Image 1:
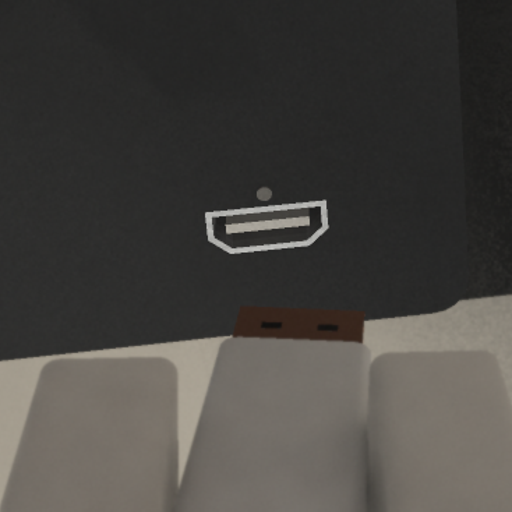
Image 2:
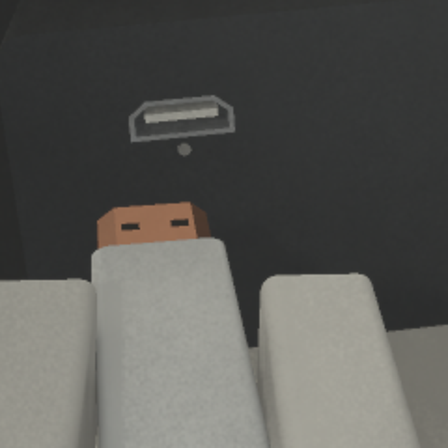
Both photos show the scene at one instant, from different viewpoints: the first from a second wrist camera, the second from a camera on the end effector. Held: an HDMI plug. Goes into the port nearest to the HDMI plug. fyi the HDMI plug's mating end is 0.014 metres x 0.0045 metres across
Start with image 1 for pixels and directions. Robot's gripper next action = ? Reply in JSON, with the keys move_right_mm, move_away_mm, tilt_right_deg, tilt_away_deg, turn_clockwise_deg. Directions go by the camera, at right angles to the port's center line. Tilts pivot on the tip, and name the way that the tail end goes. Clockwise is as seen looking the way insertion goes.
{"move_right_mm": -4.0, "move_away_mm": 1.6, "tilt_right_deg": 6, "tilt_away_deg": 5, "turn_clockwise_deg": -6}
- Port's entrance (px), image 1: (267, 228)
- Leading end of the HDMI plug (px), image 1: (302, 325)
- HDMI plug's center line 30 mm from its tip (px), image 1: (274, 498)
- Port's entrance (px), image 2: (181, 117)
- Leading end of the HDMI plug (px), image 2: (152, 218)
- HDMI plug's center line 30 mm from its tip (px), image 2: (176, 400)
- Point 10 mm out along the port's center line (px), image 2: (181, 149)
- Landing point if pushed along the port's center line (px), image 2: (155, 128)
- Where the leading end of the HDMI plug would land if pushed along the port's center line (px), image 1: (297, 216)
